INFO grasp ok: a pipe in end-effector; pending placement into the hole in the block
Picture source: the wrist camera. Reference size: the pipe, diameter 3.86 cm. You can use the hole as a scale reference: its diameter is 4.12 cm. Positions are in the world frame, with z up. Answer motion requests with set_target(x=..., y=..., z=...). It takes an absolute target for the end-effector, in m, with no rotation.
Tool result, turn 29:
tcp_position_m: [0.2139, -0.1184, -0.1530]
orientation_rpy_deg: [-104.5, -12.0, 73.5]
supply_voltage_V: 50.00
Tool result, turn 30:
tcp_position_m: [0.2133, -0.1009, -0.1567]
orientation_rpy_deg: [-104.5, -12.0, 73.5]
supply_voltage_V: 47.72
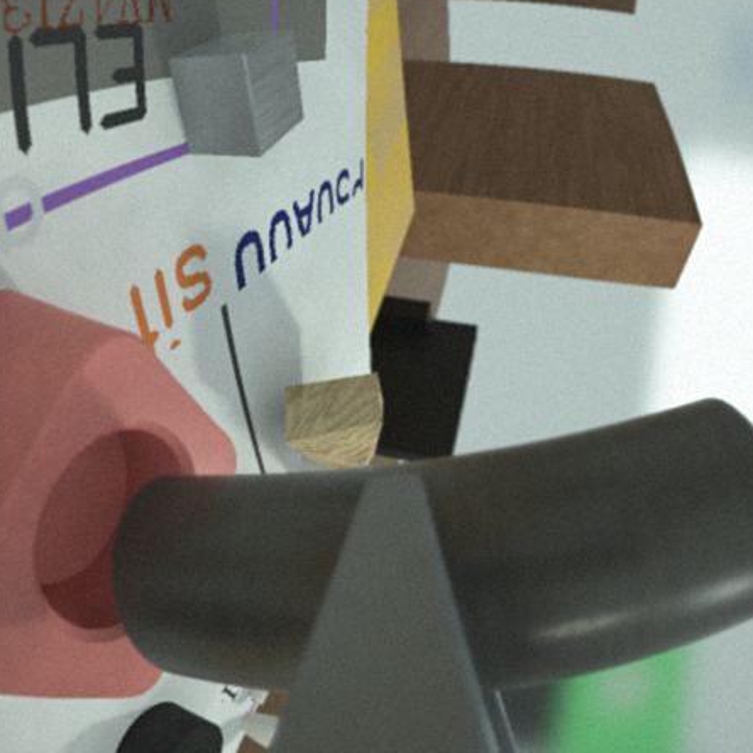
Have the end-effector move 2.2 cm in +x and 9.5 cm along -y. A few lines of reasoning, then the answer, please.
Now at [0.2133, -0.1009, -0.1567]
Move by [0.0220, -0.0950, 0.0000]
x: 0.2133 + 0.0220 = 0.2353
y: -0.1009 - 0.0950 = -0.1959
z: -0.1567 + 0.0000 = -0.1567
So: set_target(x=0.2353, y=-0.1959, z=-0.1567)

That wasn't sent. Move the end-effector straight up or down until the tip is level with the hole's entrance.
set_target(x=0.2133, y=-0.1009, z=-0.1658)

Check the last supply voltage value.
47.72 V
